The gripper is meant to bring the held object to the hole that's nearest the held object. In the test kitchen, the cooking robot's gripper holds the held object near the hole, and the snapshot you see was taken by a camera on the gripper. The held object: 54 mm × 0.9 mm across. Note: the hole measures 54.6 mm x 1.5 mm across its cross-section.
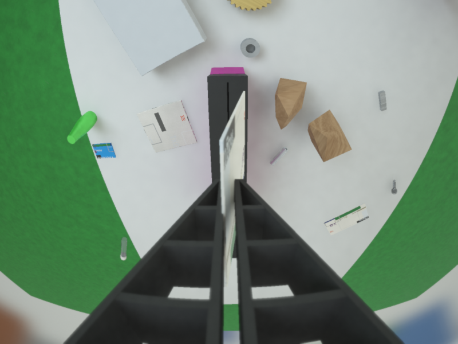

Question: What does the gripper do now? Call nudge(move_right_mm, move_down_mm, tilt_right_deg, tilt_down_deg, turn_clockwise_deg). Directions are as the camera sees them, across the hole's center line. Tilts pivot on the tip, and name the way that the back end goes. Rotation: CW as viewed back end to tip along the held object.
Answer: nudge(-9.2, 0.8, 7, 0, 0)
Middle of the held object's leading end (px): (243, 135)
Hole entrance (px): (228, 113)
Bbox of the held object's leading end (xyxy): [242, 93, 245, 173]
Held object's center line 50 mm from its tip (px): (236, 173)
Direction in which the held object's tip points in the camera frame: [0.12, -0.45, 0.88]
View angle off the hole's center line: 13°
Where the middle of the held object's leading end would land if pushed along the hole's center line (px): (239, 112)
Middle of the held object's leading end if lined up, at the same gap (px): (228, 136)
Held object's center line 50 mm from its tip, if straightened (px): (251, 173)
